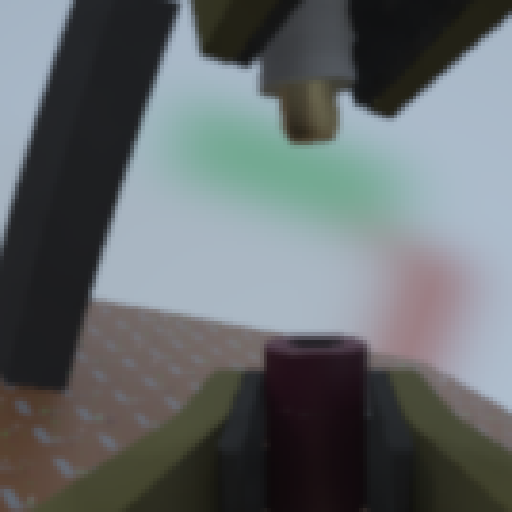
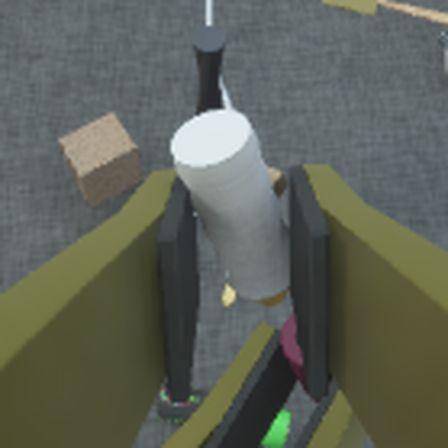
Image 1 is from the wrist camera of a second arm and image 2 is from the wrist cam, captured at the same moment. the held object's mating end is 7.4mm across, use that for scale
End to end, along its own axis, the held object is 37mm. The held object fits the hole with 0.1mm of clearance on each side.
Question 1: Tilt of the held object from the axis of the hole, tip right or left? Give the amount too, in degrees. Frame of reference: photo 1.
Right, 5°

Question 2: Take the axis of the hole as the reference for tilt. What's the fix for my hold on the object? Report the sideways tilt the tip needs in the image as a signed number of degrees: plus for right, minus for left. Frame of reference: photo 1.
-5°

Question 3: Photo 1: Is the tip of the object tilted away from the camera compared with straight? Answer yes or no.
no

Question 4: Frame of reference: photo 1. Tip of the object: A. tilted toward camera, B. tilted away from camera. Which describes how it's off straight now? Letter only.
A

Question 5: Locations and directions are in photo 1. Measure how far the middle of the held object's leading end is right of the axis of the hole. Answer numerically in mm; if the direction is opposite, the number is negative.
0

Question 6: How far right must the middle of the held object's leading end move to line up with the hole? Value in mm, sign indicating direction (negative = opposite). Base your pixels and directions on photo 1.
0

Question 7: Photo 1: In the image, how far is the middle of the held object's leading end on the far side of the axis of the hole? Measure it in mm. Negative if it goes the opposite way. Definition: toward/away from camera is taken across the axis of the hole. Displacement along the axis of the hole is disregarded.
-5

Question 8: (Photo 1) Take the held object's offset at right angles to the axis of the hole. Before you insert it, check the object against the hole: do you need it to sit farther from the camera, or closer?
Farther
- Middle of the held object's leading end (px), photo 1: (312, 140)
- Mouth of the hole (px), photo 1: (315, 342)
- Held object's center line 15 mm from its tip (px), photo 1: (302, 27)
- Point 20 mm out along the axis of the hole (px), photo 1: (315, 192)
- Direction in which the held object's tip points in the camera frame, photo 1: [0.09, 0.98, 0.19]
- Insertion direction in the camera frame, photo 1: [0.00, 0.95, 0.31]
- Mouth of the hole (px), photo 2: (313, 335)
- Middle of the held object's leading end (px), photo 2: (272, 292)
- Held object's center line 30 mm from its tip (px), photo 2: (224, 172)
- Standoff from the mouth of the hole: 27 mm
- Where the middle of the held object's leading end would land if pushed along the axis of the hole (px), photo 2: (300, 352)
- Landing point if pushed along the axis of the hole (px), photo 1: (312, 348)
